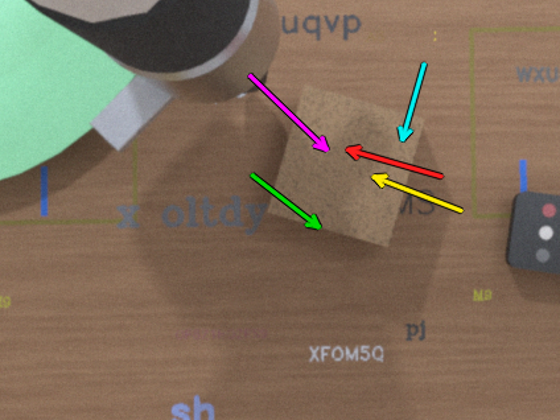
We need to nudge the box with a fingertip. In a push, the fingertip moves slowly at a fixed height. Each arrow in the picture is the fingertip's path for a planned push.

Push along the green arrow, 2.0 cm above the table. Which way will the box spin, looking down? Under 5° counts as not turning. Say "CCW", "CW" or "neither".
CCW

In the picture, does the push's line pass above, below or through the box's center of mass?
Below it

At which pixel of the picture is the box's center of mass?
[348, 168]

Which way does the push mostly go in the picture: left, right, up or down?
right
